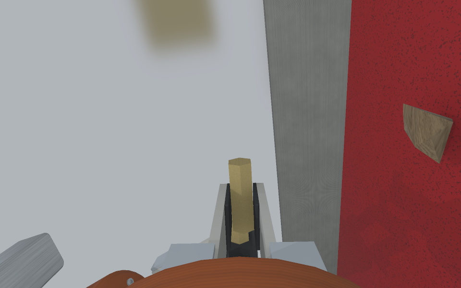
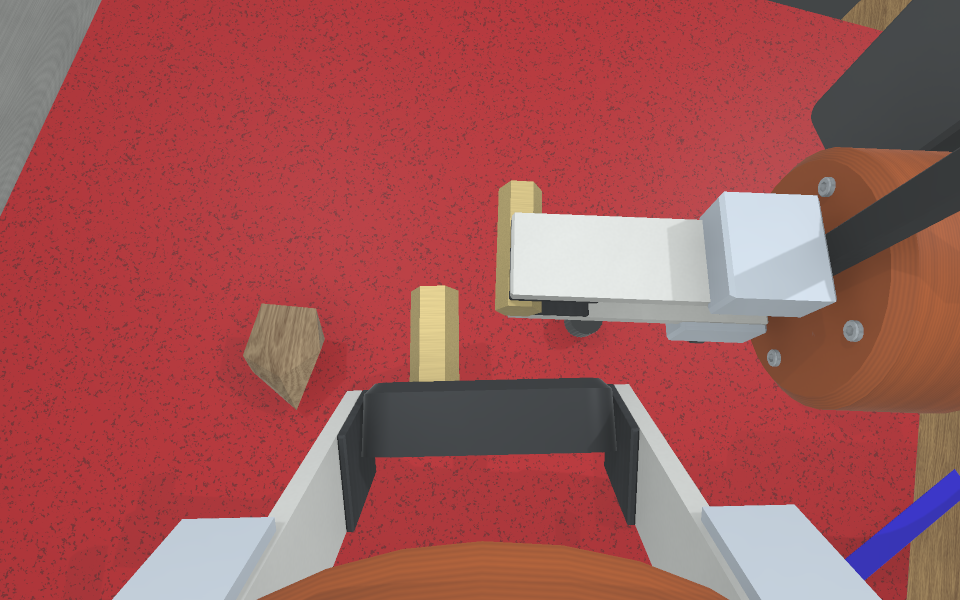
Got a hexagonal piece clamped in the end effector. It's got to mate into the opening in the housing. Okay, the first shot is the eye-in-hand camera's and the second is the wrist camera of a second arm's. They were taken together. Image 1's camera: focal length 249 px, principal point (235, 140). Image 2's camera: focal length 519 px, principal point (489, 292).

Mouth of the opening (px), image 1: (238, 254)
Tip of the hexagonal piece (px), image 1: (243, 226)
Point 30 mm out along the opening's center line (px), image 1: (233, 204)
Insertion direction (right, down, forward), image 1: [0.09, 0.98, 0.18]
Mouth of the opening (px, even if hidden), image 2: (502, 384)
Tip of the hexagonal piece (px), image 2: (518, 311)
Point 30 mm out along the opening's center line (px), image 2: (499, 269)
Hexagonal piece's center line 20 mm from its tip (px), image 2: (519, 241)
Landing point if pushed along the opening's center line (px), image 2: (520, 384)
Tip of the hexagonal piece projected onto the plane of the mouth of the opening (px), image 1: (246, 260)
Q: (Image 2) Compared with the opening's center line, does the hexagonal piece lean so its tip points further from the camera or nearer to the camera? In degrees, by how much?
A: 2.1 deg nearer
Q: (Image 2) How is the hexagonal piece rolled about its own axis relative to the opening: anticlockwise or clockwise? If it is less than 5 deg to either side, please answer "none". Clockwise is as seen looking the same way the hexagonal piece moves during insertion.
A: none
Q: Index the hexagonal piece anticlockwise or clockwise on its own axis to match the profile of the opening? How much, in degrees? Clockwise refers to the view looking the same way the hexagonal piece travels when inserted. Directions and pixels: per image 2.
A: 2.8 deg clockwise
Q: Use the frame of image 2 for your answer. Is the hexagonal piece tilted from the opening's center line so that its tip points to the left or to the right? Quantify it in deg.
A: 3.2 deg left
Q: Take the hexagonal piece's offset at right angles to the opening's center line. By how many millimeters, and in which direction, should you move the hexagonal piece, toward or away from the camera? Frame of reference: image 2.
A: 4.5 mm toward the camera
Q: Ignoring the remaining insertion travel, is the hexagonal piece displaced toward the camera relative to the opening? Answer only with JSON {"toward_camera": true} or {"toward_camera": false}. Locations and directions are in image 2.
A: {"toward_camera": false}
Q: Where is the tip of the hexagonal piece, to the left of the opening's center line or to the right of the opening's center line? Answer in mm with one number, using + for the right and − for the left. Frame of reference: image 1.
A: 3.9
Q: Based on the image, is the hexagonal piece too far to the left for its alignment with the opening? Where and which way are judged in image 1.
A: No
